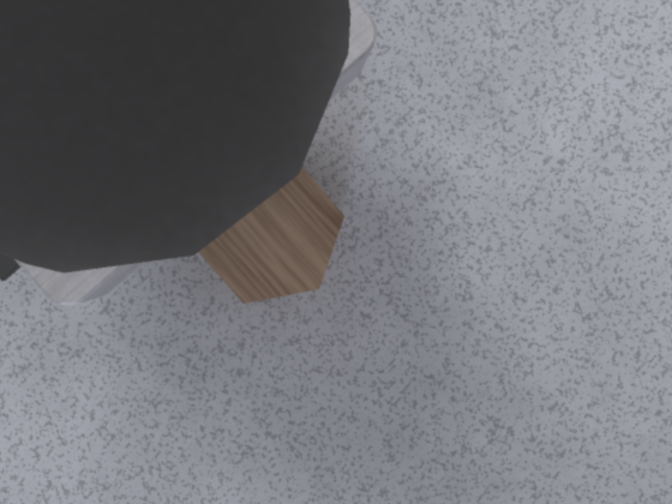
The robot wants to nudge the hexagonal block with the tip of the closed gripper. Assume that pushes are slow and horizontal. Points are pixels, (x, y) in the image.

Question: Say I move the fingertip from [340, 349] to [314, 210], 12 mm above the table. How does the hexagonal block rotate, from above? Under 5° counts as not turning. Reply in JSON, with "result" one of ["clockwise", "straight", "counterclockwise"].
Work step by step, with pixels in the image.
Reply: In the image, it goes mostly up.
The center of mass is at [268, 231].
The push's line passes right of the center of mass.
Pushing up, right of the center of mass, turns it counterclockwise.
Answer: {"result": "counterclockwise"}
